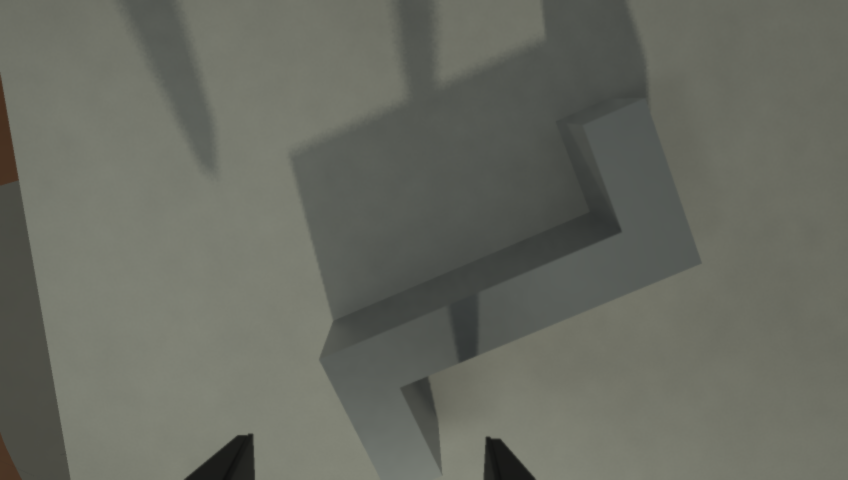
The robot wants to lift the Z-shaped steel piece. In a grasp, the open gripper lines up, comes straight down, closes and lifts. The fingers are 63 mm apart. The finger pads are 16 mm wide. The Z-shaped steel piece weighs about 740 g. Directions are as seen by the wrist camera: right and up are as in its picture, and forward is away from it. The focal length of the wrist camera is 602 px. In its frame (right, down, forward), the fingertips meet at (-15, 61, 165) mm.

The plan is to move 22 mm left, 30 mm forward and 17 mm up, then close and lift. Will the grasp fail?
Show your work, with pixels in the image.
Open fingertips: (212, 374) and (407, 377)
Their height above the table: 11 mm
Way in: a finger hits the Z-shaped steel piece at (407, 431).
Answer: Yes.

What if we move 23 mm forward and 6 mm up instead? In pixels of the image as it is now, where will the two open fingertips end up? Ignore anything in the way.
(275, 413) and (476, 416)

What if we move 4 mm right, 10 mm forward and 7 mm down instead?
(277, 472) and (494, 475)

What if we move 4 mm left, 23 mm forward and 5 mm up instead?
(262, 417) and (464, 420)

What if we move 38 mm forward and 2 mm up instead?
(286, 412) and (472, 414)
